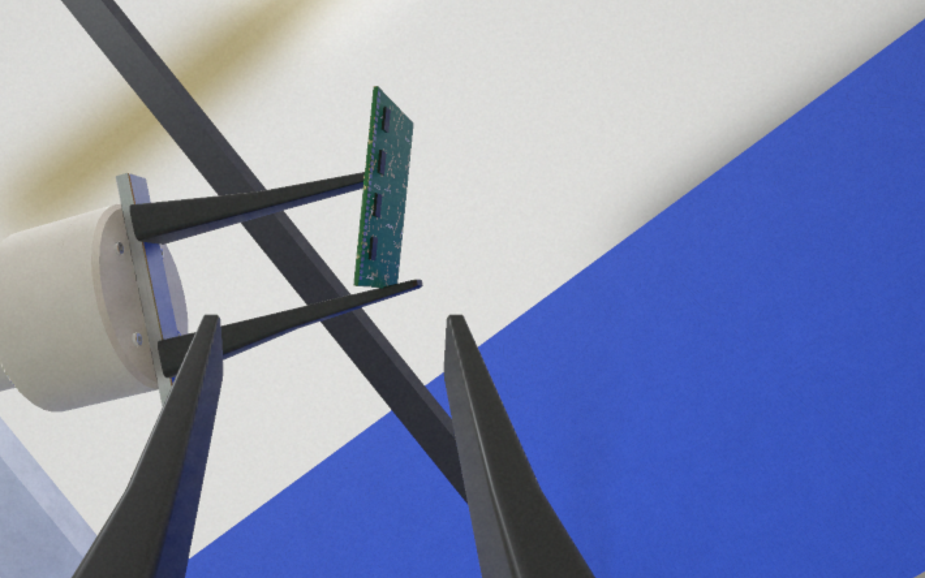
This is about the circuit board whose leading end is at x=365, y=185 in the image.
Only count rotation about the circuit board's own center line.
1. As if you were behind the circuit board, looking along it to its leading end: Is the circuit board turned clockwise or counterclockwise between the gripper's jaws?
counterclockwise
